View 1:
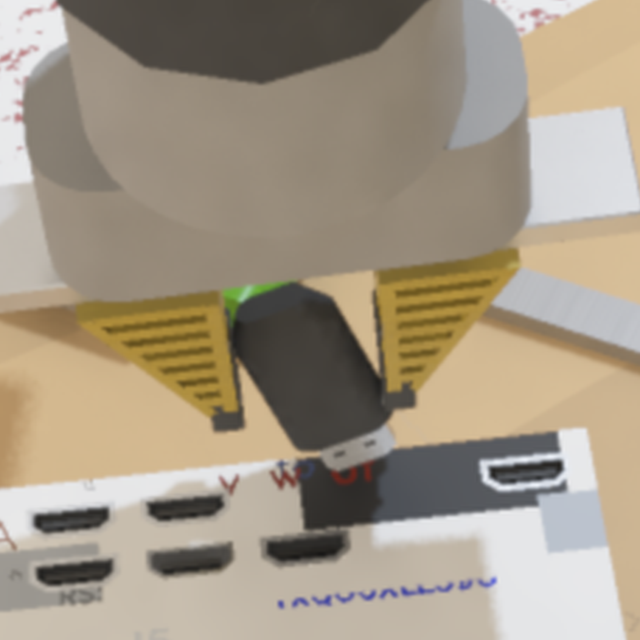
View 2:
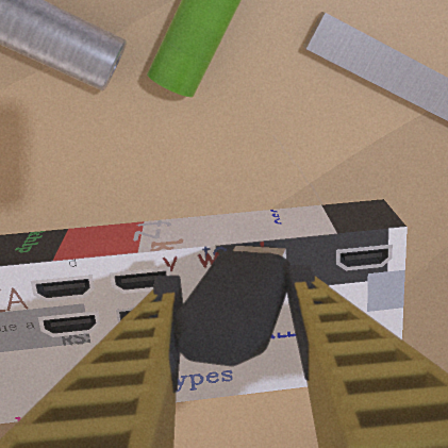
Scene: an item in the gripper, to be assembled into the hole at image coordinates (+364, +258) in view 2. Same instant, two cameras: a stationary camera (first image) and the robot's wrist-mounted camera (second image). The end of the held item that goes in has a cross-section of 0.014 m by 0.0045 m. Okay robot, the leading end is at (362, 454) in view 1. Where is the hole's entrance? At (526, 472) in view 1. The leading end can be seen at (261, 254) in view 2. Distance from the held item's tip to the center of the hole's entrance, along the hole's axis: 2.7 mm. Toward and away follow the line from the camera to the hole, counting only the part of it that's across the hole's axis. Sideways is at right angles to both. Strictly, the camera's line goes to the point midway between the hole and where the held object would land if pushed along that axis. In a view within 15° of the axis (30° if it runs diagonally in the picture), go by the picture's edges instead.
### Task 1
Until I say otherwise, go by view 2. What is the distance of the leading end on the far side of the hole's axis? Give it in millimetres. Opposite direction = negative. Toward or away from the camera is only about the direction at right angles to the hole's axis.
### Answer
-16

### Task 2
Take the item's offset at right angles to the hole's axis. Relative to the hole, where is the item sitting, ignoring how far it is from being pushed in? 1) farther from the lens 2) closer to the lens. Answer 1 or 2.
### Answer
2
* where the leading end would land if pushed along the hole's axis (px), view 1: (362, 462)

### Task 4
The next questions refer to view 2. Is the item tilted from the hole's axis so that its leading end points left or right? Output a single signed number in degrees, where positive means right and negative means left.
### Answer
16.3

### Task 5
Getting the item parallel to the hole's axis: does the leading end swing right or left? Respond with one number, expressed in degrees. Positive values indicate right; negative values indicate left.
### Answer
-16.3
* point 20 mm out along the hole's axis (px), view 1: (527, 407)
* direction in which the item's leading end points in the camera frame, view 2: [0.25, -0.18, 0.95]
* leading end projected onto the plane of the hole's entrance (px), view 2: (260, 249)

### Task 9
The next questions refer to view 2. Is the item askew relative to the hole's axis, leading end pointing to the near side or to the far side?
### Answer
far side

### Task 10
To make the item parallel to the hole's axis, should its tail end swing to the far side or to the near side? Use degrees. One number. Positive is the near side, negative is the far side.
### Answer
-13.5
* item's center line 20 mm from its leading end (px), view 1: (321, 386)
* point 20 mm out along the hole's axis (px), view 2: (389, 300)
